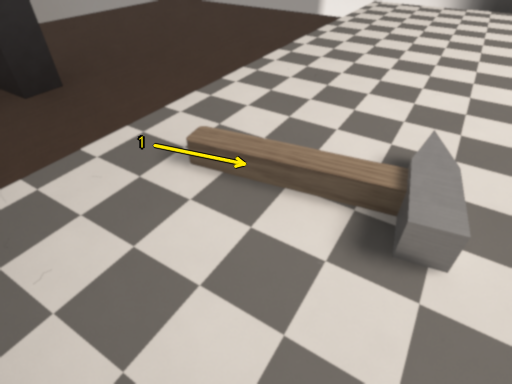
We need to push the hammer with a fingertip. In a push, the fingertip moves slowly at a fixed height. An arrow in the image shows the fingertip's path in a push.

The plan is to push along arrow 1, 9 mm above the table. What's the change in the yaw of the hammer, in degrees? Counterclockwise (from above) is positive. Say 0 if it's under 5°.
0

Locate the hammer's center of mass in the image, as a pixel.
(414, 194)
